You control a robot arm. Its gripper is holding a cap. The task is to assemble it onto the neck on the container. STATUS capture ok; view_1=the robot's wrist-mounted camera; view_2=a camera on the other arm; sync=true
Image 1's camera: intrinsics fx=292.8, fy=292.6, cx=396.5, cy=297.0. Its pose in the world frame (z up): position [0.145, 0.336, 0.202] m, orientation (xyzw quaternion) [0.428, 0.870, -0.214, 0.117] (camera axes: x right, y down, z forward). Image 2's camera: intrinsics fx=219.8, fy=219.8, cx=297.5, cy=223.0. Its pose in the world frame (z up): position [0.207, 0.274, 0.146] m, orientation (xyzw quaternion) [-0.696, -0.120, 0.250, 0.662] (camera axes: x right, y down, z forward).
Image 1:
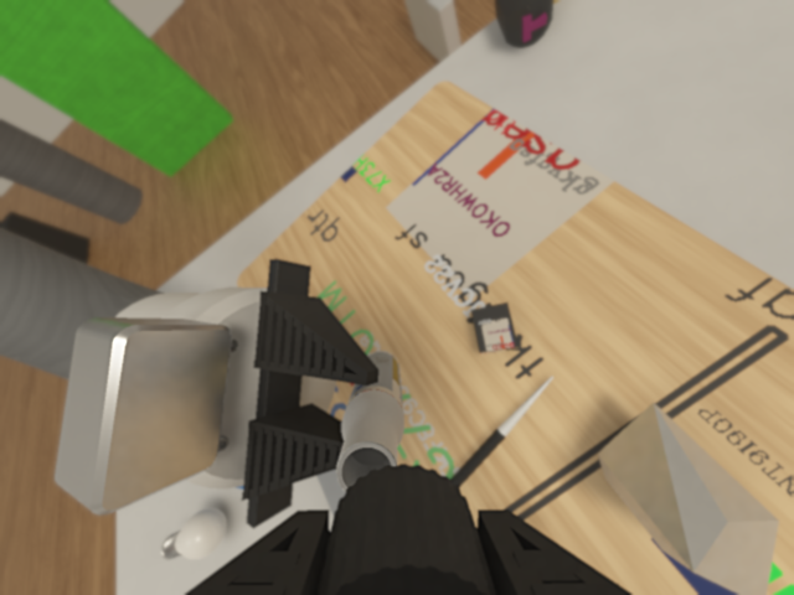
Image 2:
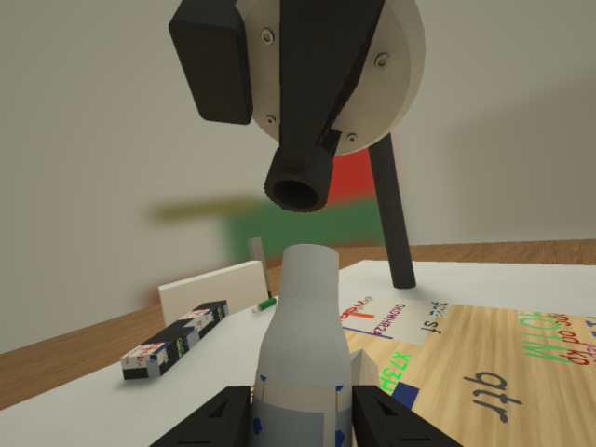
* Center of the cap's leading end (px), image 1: (402, 525)
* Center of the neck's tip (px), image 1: (367, 472)
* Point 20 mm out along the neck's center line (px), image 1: (355, 556)
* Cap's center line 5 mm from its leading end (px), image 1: (404, 561)
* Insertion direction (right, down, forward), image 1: [-0.02, -0.04, 1.00]
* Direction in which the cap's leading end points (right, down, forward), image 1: [-0.02, -0.16, 0.99]
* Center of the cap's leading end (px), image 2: (295, 195)
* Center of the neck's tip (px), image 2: (311, 253)
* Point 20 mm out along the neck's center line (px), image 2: (315, 186)
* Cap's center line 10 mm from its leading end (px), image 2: (301, 171)
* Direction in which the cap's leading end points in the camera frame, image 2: [-0.21, 0.87, -0.44]
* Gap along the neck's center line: 2.08 cm
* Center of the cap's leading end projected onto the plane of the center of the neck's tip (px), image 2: (288, 259)
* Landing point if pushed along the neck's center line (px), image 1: (399, 447)

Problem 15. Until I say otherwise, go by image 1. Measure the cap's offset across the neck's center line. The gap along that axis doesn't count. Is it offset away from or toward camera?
Toward

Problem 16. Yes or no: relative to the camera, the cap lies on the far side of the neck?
No

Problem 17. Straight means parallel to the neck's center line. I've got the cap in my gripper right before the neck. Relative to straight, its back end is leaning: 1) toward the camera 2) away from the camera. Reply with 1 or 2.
2

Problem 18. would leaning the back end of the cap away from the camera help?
no

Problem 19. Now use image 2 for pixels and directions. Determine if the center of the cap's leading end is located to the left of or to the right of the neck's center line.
Left
